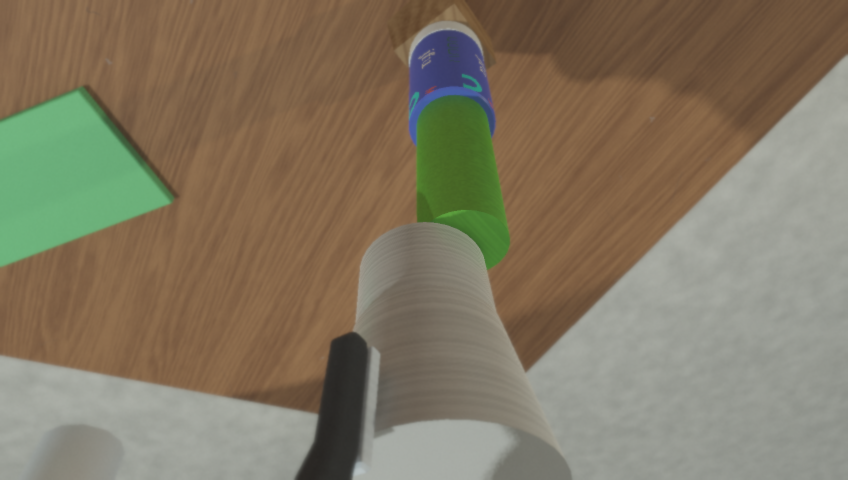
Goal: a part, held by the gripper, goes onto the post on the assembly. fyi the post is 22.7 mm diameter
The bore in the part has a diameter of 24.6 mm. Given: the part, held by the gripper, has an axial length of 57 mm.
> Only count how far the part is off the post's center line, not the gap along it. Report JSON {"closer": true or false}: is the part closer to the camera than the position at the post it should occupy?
{"closer": false}
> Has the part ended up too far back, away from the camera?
Yes
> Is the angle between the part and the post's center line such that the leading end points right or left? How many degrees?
3 degrees left
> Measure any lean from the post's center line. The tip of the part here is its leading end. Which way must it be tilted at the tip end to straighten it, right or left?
right
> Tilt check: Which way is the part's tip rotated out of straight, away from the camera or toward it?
The tip is rotated 8° away from the camera.
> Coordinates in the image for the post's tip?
(463, 245)
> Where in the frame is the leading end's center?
(423, 273)
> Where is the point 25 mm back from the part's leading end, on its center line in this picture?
(428, 349)
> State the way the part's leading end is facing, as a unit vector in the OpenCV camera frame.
[-0.05, -0.59, 0.81]
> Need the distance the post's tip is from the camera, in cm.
12.7 cm
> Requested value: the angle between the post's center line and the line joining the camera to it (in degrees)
45
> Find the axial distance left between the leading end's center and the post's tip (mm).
2.5
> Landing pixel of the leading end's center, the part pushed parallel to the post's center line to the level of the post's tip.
(422, 266)
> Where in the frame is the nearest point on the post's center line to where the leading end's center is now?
(464, 252)
